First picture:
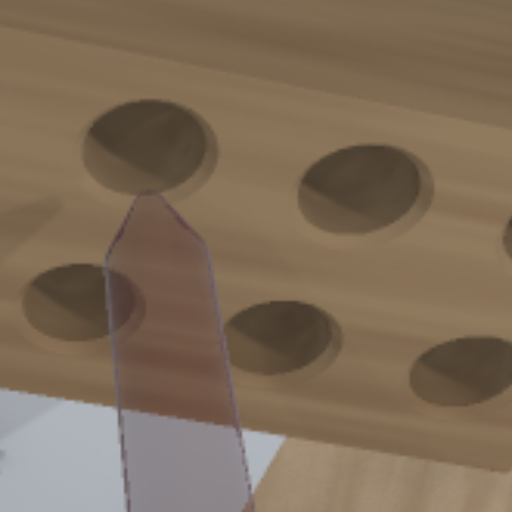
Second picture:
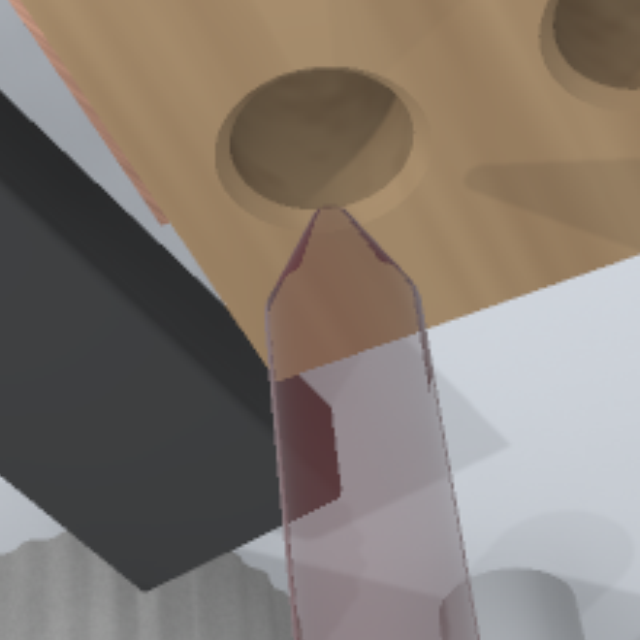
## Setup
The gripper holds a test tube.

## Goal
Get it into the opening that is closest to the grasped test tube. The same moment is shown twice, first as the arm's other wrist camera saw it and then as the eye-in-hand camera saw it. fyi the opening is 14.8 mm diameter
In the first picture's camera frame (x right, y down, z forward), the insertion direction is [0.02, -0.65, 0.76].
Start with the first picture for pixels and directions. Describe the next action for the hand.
It's lined up and straight, so guide it straight in.
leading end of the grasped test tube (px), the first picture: (148, 198)
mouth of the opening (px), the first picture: (144, 156)
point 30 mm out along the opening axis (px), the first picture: (169, 348)
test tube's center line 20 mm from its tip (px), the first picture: (166, 329)
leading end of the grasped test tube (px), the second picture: (330, 218)
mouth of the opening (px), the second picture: (322, 151)
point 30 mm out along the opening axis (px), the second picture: (360, 432)
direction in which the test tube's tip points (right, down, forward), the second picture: [0.02, -0.64, 0.76]
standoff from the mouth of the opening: 7.6 mm
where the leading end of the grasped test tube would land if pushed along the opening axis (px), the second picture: (322, 155)
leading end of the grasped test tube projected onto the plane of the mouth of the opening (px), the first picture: (142, 155)
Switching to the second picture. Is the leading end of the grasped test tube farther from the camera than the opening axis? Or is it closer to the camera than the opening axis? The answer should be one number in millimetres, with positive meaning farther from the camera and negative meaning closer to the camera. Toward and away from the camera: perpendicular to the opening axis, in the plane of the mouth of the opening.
0.3
